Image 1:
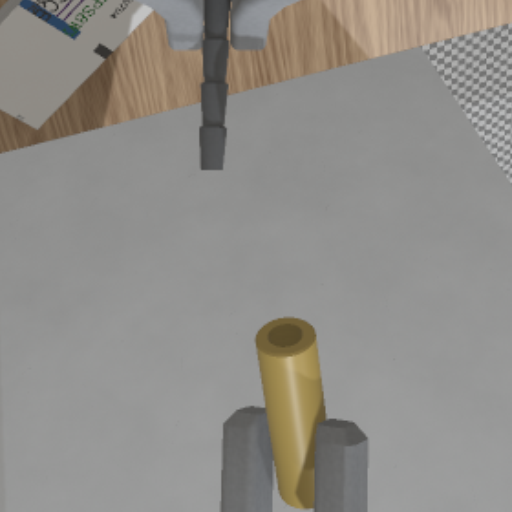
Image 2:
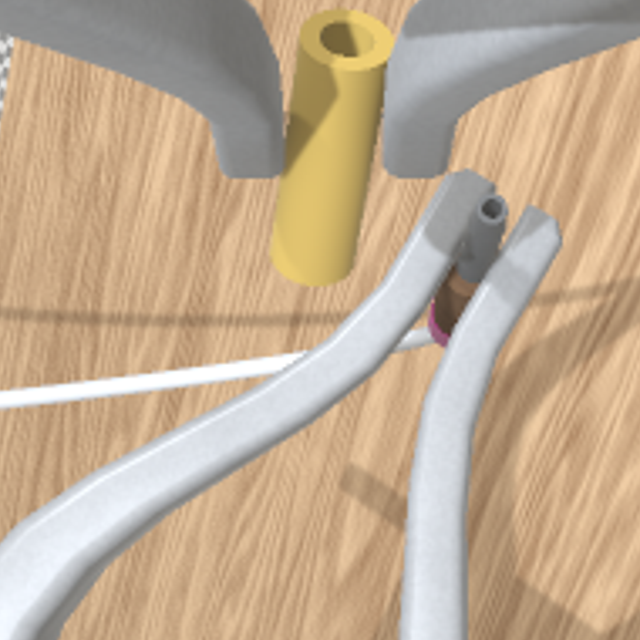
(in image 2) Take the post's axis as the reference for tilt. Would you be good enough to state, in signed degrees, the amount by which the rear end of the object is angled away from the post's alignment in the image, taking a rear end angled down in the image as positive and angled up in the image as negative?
-31°
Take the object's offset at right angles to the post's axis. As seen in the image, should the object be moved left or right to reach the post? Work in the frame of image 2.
Right
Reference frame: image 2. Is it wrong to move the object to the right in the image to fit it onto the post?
No
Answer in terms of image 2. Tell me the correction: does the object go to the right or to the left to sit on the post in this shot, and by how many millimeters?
To the right, 20.0 millimeters
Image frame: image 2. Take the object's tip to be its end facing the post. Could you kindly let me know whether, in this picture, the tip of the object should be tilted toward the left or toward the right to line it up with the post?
The tip should be tilted toward the right.
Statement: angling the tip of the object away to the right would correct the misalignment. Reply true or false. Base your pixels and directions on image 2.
true
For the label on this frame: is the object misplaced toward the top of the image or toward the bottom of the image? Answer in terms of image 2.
Bottom
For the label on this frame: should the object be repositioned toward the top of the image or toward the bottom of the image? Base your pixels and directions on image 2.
Top
